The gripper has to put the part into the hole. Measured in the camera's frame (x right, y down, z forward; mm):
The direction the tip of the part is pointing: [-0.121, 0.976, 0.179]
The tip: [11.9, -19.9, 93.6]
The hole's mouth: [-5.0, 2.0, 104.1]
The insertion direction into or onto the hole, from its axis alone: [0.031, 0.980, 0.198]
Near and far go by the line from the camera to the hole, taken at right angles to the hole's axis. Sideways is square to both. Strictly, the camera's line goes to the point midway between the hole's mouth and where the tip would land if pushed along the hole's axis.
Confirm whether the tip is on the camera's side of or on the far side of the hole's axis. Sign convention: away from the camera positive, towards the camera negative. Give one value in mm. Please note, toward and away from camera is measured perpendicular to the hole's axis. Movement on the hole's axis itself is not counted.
-5.4

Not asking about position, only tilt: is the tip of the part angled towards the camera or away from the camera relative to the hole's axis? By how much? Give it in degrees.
towards, 1°

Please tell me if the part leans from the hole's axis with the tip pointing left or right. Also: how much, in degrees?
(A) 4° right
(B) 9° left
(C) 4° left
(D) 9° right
B

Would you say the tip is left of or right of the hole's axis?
right
